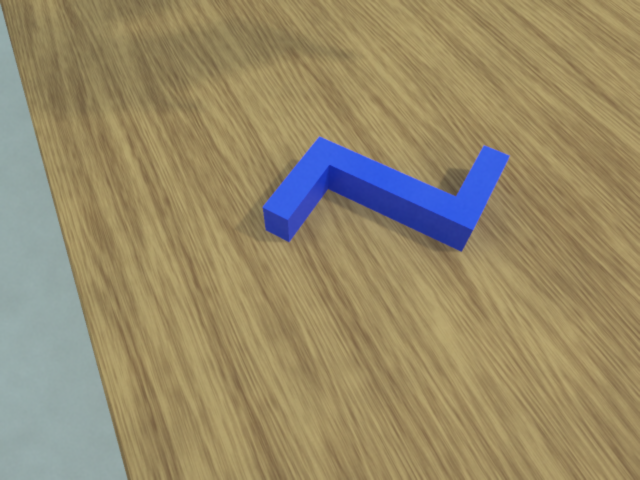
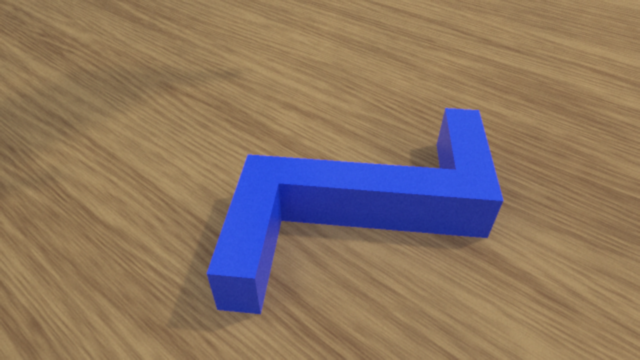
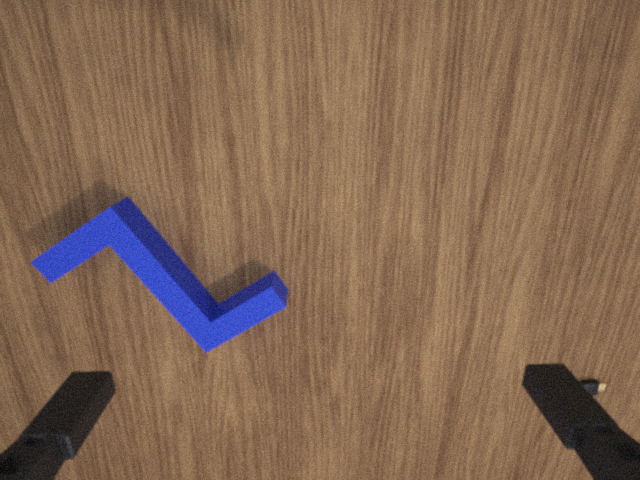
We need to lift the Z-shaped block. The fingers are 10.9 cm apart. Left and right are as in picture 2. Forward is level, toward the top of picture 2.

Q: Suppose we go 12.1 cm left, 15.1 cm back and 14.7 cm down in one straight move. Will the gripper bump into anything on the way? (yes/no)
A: no
